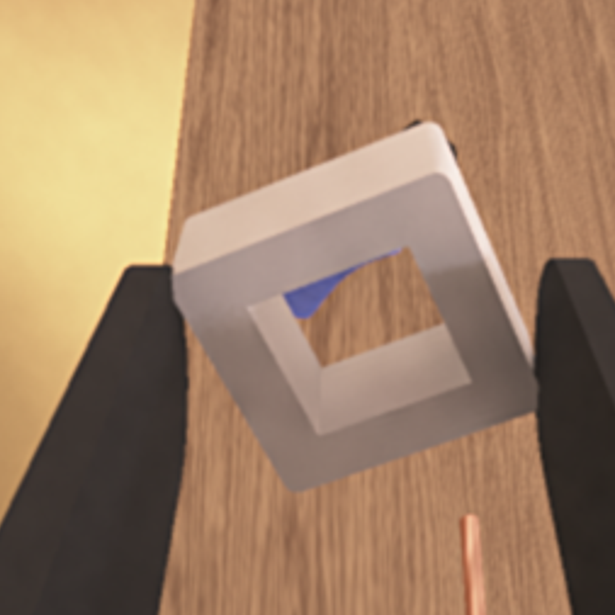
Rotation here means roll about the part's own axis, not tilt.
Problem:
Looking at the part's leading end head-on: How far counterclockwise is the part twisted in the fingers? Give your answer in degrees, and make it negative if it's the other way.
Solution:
-23
